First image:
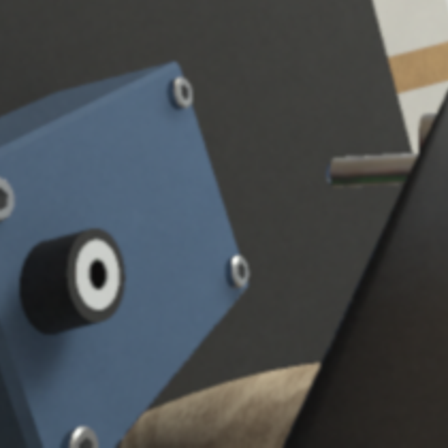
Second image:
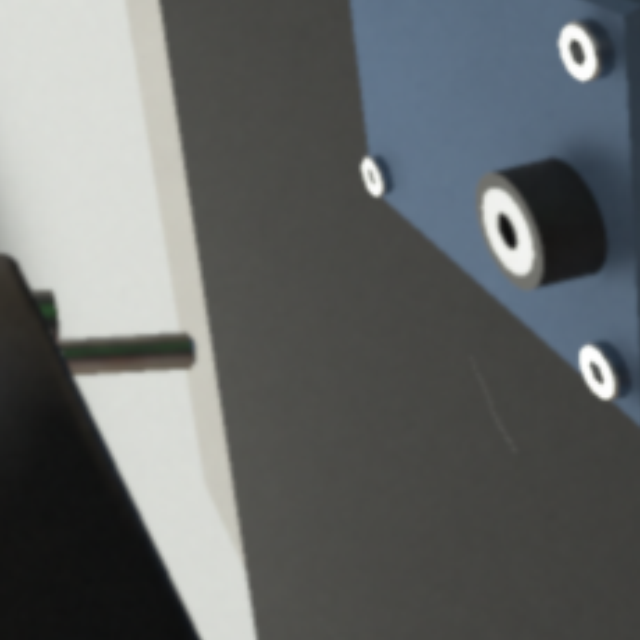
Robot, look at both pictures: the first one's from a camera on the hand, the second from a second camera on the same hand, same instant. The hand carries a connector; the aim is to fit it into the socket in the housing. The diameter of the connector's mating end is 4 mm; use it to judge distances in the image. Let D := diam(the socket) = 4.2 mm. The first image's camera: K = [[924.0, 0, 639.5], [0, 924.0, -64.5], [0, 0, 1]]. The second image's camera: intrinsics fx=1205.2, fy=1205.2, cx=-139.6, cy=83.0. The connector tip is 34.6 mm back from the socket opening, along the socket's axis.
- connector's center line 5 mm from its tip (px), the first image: (366, 170)
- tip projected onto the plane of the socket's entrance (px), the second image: (509, 274)
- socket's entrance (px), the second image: (507, 231)
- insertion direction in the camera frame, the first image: [-0.97, 0.25, -0.01]
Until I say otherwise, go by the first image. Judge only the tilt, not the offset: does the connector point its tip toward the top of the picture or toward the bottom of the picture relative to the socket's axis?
up
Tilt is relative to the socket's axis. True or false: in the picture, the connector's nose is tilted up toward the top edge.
True
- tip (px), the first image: (329, 173)
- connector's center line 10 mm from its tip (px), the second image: (100, 355)
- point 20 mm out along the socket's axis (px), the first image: (238, 237)
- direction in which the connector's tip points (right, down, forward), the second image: [1.00, -0.05, 0.03]
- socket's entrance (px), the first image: (97, 274)
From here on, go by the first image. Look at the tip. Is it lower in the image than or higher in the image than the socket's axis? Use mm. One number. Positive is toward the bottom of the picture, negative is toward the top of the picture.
-5.3
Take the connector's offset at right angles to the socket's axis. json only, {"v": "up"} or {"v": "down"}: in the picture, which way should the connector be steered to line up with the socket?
{"v": "down"}
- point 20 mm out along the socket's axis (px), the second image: (320, 276)
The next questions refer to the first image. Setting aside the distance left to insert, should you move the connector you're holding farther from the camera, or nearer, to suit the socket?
Farther
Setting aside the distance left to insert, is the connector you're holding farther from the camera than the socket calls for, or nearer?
Nearer
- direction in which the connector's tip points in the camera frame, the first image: [-1.00, 0.05, -0.03]
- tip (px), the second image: (192, 350)
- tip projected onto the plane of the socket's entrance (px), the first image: (87, 236)
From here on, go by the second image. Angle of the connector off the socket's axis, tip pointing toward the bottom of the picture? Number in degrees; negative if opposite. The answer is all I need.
10
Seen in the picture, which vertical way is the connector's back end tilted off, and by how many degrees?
Up, 10°
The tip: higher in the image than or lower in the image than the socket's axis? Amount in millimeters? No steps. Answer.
lower, 4.3 mm
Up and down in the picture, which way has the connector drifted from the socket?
Down
